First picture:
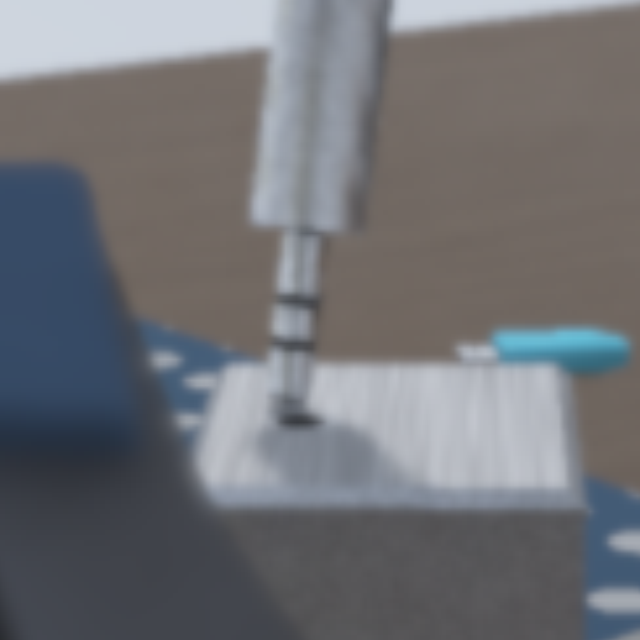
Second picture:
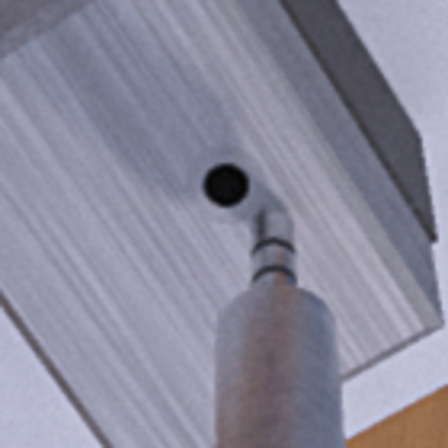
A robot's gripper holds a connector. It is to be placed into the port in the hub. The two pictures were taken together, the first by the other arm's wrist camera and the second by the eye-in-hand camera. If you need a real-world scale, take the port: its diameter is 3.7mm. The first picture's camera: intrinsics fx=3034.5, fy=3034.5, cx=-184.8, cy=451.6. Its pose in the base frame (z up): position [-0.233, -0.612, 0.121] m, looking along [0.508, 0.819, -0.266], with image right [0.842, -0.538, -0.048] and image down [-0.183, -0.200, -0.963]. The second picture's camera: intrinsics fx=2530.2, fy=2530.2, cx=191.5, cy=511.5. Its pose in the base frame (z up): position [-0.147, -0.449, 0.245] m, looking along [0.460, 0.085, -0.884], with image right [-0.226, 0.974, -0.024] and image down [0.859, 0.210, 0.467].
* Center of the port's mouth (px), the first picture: (301, 421)
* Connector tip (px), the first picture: (286, 402)
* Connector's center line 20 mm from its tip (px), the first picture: (316, 154)
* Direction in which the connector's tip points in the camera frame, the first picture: [-0.11, 0.99, 0.08]
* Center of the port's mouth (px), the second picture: (226, 185)
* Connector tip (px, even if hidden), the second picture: (272, 224)
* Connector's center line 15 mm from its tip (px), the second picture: (276, 341)
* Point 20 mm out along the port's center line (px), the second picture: (222, 284)
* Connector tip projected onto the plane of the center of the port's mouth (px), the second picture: (272, 222)
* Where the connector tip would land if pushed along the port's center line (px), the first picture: (286, 407)

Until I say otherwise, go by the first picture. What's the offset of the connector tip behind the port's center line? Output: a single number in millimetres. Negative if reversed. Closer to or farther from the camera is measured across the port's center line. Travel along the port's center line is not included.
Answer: 4.6

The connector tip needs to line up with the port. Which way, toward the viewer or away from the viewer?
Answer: Toward

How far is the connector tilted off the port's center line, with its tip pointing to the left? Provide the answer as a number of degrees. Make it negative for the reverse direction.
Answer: 7

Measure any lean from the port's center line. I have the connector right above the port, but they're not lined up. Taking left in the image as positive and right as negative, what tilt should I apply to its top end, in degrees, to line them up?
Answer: 7°

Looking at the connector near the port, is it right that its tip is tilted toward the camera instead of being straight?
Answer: Yes

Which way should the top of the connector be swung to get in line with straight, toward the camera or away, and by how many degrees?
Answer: Toward the camera, 12°
